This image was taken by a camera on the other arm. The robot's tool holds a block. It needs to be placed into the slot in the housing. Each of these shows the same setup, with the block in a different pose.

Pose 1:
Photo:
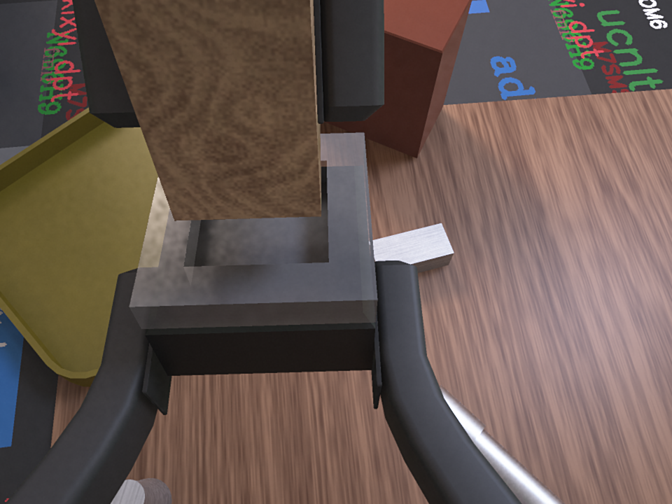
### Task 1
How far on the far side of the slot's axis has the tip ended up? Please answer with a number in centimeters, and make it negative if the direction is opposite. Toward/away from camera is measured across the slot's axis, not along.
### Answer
0.01

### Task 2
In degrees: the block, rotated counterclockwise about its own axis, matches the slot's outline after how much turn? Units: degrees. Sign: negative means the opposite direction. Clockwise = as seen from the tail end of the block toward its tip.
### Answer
0
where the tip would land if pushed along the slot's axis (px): [259, 209]
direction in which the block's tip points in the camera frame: [0.02, 0.60, 0.80]

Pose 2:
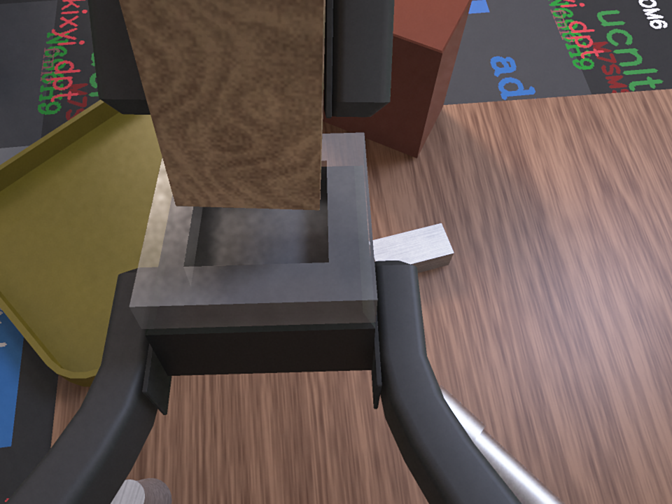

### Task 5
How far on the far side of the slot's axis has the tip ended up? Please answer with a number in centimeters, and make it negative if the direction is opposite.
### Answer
0.25

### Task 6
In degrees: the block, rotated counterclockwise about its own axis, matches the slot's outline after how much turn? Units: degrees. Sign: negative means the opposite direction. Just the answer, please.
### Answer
2
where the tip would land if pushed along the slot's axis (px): [261, 197]
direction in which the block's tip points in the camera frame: [-0.03, 0.60, 0.80]

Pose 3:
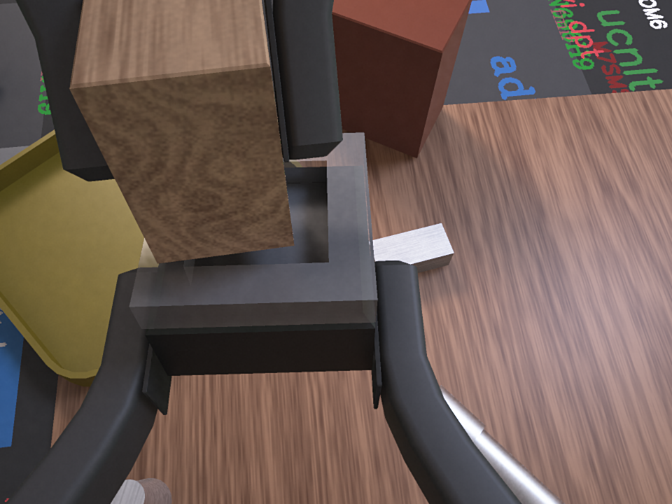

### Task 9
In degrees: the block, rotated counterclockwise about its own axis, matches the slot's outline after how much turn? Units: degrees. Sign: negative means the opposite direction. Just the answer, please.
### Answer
-7
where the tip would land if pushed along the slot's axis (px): [226, 211]
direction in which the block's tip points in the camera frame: [0.02, 0.55, 0.83]

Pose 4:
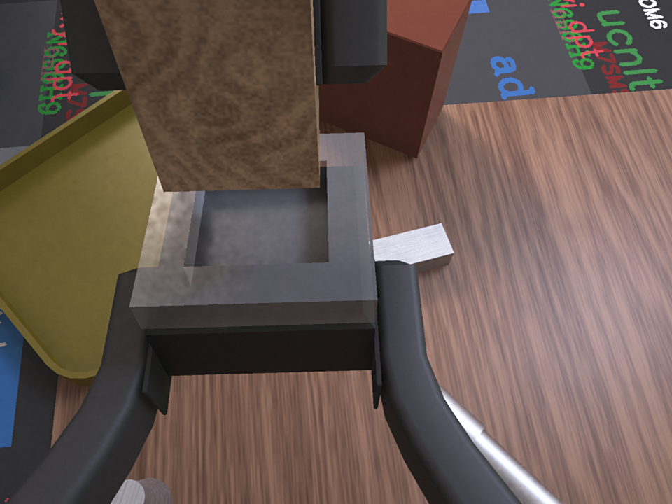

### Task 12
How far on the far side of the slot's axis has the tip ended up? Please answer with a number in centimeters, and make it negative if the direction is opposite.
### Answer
0.00

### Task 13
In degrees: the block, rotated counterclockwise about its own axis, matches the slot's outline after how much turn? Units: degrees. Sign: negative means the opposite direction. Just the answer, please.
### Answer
0
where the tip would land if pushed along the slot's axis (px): [260, 209]
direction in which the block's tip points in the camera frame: [0.02, 0.60, 0.80]
